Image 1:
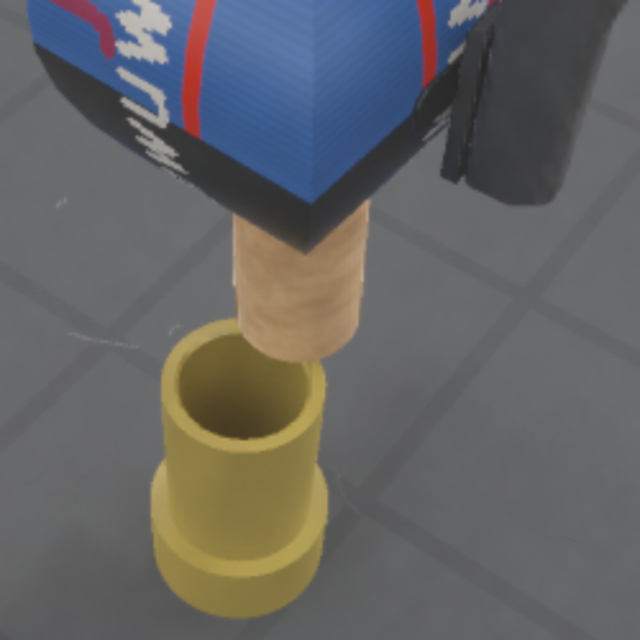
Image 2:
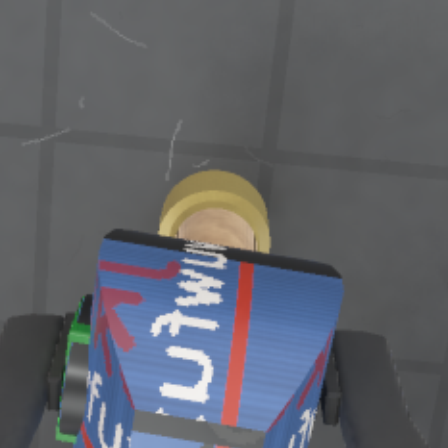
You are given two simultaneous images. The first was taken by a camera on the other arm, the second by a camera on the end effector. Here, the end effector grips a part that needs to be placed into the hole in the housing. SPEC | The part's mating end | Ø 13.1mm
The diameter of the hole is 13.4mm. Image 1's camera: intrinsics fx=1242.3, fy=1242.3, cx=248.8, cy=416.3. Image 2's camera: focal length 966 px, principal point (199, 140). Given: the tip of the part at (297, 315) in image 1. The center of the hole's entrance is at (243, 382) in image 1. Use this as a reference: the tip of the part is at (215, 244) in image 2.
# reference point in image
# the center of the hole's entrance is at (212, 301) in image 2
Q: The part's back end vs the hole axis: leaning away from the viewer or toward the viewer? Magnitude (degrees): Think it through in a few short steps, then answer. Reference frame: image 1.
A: If it were straight, the part would be seen about 39° from end-on
It's seen about 39° from end-on
Its back end leans 39 - 39 = 0°
Final answer: 0°
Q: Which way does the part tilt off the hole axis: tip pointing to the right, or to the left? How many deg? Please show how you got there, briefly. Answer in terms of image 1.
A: Tip at (297, 315)
30 mm back along its center line: (302, 93)
If it were straight, that would be at (317, 95)
The difference has a component of 15.1 px to the left
At about 11.65 px/mm, that's 15.1 / 11.65 = 1.3 mm
Its back end leans asin(1.3 / 30) = 2° that way, so its tip points to the right
Final answer: 2° right
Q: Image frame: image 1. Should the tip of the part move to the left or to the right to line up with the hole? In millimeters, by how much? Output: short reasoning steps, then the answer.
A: Tip at (297, 315), hole at (243, 382)
Gap along the axis ≈ 0.4 mm
Pushed straight in, it lands at (297, 318)
Its miss has a component of 49.9 px to the right
Scale that way ≈ 9.61 px/mm
Offset = 49.9 / 9.61 = 5.2 mm
Final answer: 5.2 mm left
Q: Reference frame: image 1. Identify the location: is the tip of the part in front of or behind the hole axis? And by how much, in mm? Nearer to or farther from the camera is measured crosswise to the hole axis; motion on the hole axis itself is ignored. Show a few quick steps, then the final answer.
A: Image 1: tip at (297, 315), hole at (243, 382)
Image 2: tip at (215, 244), hole at (212, 301)
Let g be the gap along the axis, d the offset away from image 1's camera, and s the offset to the right in image 1
s ≈ 5.2 mm
In image 1 it looks 7.3 mm out along the axis: 0.58 g + 0.81 d - 0.03 s = 7.3
In image 2 it looks -8.9 mm out along the axis: 0.46 g - 0.78 d - 0.42 s = -8.9
Solving: g = 0.5 mm, d = 8.9 mm
Final answer: 8.9 mm behind
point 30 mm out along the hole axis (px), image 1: (250, 169)
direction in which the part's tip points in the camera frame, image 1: [0.02, 0.57, 0.82]
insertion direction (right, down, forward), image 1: [-0.02, 0.56, 0.83]
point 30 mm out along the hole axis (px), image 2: (210, 406)
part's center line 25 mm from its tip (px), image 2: (206, 323)
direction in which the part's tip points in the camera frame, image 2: [0.06, -0.33, 0.94]
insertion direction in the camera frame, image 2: [0.02, -0.31, 0.95]
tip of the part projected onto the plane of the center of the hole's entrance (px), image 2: (215, 243)
